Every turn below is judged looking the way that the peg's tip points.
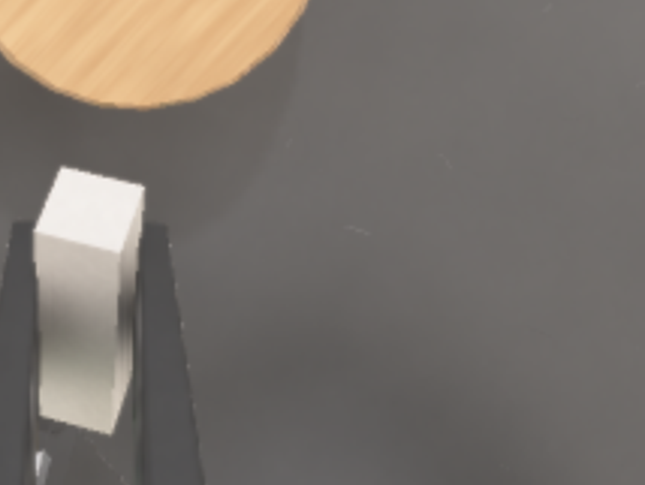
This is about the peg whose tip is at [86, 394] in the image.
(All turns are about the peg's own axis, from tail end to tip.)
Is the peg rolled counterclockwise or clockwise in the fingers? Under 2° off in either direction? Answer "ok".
Clockwise
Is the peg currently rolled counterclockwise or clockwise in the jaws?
Clockwise
